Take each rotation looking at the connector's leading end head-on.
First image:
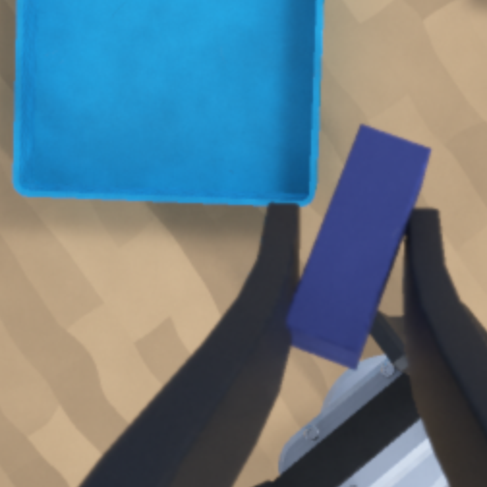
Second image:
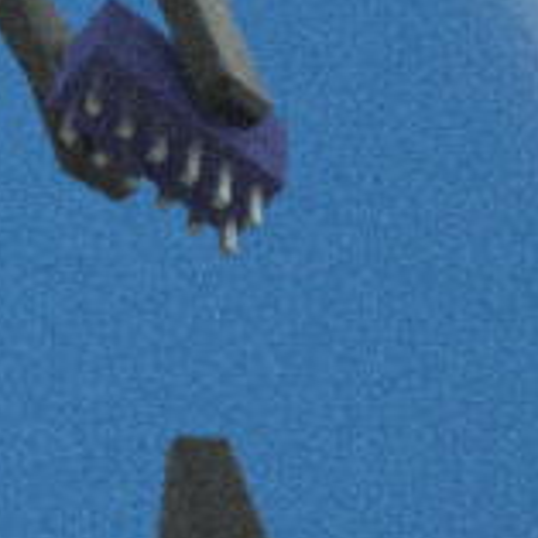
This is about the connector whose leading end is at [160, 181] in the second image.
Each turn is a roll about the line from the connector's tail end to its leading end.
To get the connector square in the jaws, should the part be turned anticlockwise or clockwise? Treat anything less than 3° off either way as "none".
Clockwise
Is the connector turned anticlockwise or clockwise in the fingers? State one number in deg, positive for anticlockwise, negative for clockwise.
18
